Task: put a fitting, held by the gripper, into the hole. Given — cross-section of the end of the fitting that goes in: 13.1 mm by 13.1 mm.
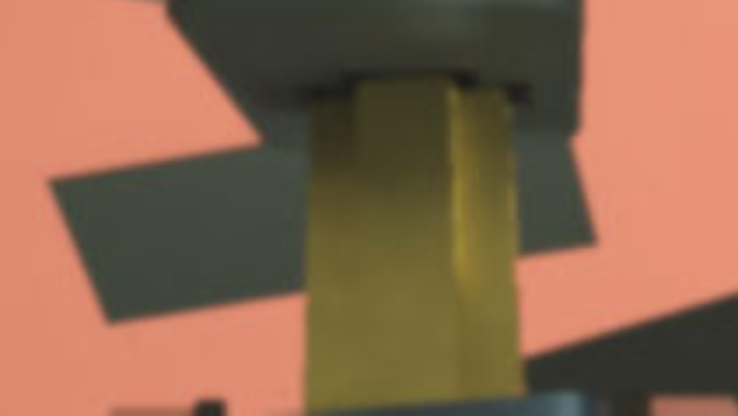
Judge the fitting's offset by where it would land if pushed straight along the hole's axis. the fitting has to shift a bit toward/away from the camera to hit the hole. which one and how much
away, 2.4 mm
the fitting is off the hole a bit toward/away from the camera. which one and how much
toward, 2.4 mm
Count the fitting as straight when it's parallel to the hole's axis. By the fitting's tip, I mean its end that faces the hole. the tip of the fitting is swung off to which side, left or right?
left
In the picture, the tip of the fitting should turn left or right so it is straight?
right
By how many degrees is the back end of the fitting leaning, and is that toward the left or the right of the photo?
2.7°, toward the right.
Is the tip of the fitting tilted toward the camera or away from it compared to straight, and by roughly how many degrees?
Away from the camera, 5.1°
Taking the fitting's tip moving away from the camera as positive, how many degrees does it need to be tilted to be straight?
-5.1°
